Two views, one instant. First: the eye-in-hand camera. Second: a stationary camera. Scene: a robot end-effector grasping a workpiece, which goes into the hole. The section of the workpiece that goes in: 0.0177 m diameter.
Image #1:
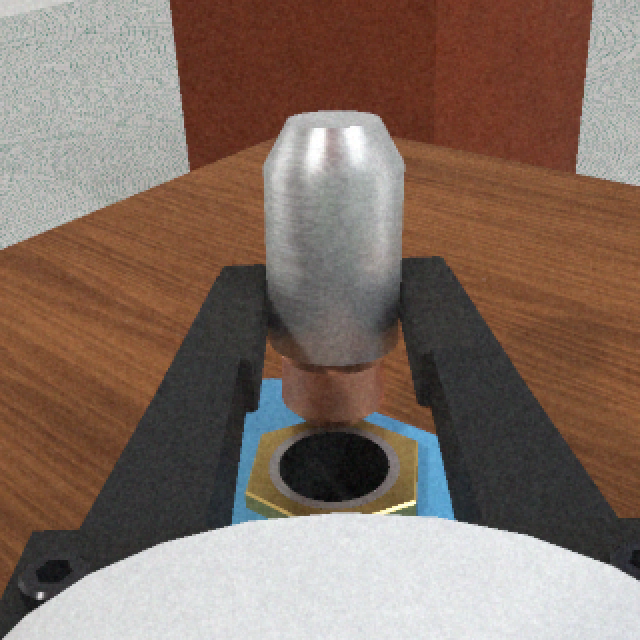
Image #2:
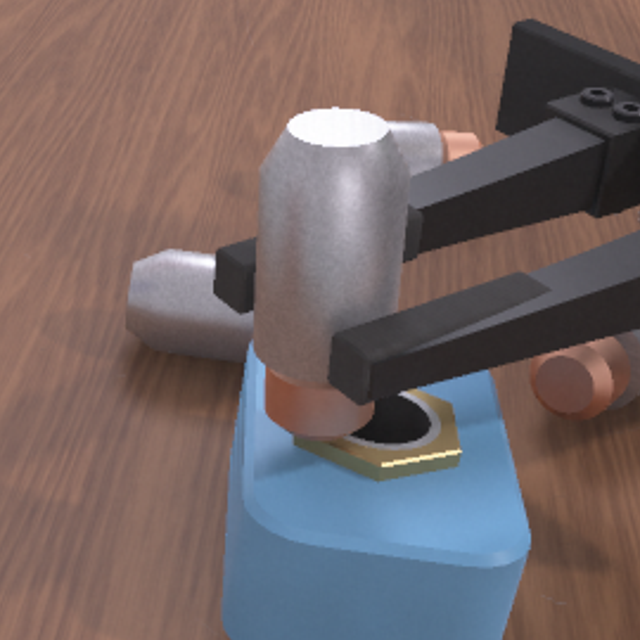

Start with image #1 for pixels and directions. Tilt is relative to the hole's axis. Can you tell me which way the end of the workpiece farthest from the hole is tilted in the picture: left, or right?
Right
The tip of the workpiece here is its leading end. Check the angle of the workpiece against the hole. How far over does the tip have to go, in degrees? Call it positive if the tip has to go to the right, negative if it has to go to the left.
+2°
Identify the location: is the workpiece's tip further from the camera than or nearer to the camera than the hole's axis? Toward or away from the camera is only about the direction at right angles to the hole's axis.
Further
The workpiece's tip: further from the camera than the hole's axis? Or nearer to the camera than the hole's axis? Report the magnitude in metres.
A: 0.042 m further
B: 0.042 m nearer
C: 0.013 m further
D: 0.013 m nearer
C
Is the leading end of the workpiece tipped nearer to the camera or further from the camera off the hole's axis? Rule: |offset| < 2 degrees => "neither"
Nearer
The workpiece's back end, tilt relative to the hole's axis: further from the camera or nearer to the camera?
Further
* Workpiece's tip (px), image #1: (332, 409)
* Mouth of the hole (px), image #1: (333, 465)
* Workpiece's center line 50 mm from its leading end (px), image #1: (333, 124)
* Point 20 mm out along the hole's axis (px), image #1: (329, 362)
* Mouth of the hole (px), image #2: (376, 415)
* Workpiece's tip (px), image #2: (317, 420)
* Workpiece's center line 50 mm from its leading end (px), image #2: (337, 132)
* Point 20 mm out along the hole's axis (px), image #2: (400, 309)
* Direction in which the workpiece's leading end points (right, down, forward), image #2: [0.04, 0.83, 0.56]
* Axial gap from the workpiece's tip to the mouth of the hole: 0.002 m
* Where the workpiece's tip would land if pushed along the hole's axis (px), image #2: (315, 430)
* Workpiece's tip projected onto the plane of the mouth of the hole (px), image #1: (333, 418)
